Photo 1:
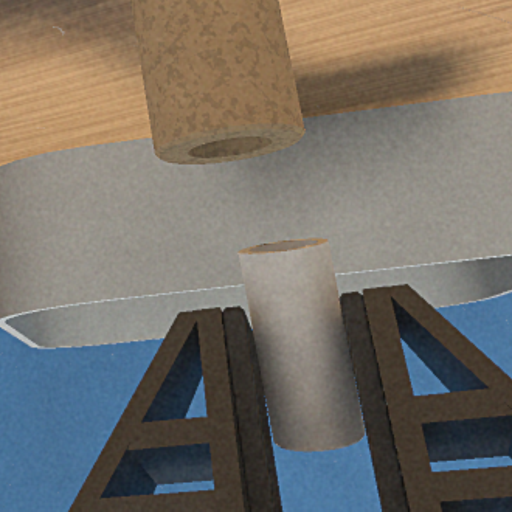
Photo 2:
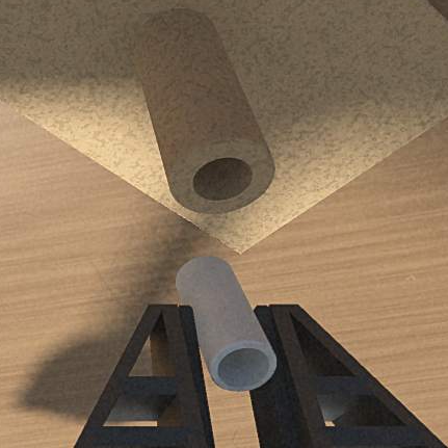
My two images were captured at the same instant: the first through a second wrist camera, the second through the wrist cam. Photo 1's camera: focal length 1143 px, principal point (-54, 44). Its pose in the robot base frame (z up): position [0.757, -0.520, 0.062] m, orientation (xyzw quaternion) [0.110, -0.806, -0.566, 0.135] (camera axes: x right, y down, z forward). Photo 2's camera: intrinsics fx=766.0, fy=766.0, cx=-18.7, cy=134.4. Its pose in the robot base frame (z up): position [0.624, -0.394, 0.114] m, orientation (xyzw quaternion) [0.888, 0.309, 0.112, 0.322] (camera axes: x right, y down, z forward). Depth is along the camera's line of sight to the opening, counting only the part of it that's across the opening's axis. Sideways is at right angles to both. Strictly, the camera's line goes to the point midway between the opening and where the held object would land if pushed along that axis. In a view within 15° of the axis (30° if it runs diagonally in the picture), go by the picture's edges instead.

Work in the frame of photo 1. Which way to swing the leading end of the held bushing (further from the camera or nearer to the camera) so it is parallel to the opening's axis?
Further
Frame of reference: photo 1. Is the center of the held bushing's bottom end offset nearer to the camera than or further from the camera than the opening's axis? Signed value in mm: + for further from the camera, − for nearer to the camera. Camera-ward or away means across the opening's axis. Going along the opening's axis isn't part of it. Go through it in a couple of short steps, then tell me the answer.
Photo 1: leading end at (282, 246), opening at (229, 147)
Photo 2: leading end at (204, 279), opening at (222, 179)
Let g be the gap along the axis, d the offset away from photo 1's camera, and s the offset to the right in photo 1
s ≈ 3.0 mm
In photo 1 it looks 8.9 mm out along the axis: 0.98 g + 0.21 d = 8.9
In photo 2 it looks 11.7 mm out along the axis: 0.72 g - 0.62 d - 0.32 s = 11.7
Solving: g = 10.8 mm, d = -7.9 mm
So: -7.9
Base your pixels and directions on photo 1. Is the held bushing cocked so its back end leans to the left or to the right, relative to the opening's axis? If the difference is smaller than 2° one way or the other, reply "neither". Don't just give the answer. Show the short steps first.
Leading end at (282, 246)
10 mm back along its center line: (305, 363)
If it were straight, that would be at (305, 366)
The difference has a component of 0.5 px to the right
At about 12.36 px/mm, that's 0.5 / 12.36 = 0.0 mm
Its back end leans asin(0.0 / 10) = 0° that way
So: neither
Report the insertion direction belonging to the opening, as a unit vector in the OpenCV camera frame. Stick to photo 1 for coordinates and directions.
[-0.09, -0.94, 0.32]
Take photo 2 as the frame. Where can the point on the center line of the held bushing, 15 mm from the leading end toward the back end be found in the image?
(239, 359)
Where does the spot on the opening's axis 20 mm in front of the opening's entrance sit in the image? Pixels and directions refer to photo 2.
(264, 298)
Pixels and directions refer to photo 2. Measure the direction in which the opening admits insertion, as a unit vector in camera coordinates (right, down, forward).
[0.00, -0.64, 0.77]
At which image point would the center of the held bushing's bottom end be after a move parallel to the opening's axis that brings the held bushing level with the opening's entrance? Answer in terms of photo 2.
(187, 219)
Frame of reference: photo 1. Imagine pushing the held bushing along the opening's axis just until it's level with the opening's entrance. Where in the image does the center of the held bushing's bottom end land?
(259, 124)
